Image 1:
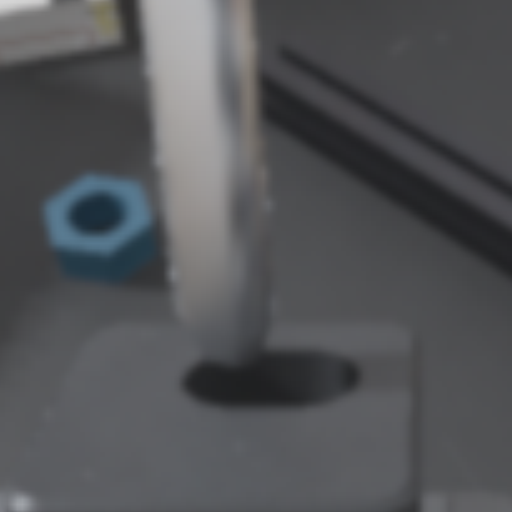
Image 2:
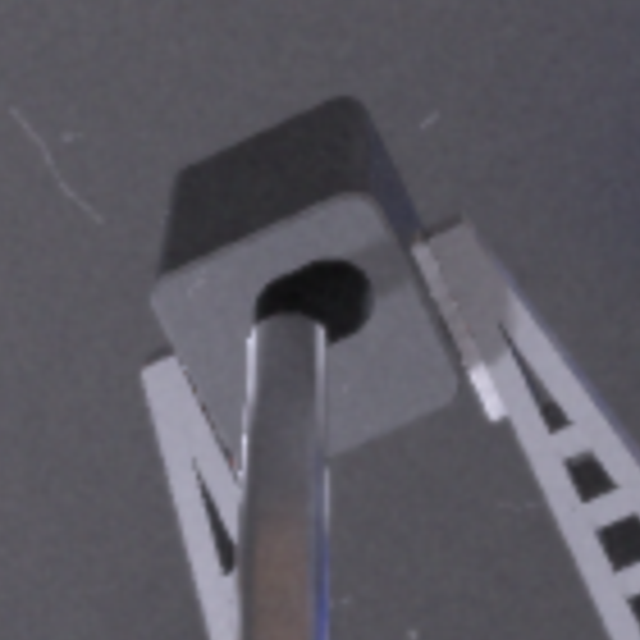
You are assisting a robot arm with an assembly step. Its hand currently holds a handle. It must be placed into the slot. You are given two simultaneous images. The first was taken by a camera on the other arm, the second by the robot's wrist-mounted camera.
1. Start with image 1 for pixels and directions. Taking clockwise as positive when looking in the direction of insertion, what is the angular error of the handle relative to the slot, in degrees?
24.9°
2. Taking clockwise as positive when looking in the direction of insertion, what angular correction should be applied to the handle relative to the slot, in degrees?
-24.9°
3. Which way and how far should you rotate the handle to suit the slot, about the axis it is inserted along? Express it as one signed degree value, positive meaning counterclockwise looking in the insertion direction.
+24.9°
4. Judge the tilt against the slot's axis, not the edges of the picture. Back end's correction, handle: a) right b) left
a
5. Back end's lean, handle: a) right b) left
b
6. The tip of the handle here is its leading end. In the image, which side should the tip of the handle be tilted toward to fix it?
Left
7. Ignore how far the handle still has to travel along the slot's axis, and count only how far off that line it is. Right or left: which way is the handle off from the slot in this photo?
It's off to the left.
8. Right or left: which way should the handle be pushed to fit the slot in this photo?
It should be pushed to the right.
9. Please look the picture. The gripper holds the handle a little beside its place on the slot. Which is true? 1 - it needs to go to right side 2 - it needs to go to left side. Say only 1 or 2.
1
